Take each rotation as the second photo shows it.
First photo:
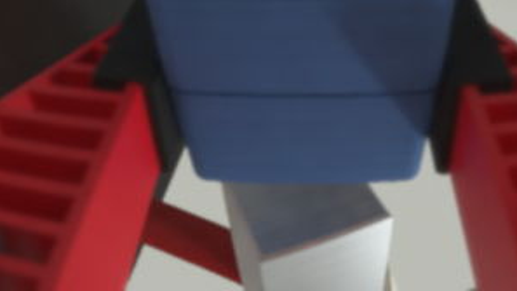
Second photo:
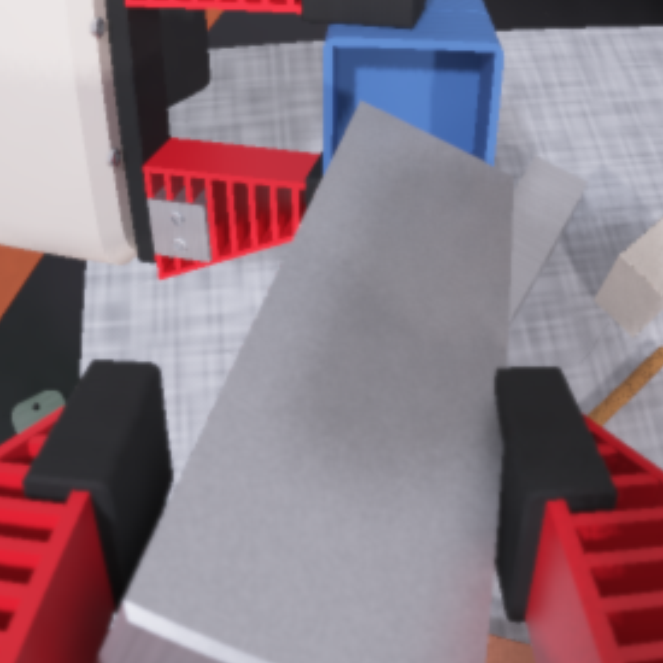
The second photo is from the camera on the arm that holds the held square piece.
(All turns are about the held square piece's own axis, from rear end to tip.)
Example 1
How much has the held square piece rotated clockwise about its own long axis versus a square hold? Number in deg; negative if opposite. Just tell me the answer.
+23.2
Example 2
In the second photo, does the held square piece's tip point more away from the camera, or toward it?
Away
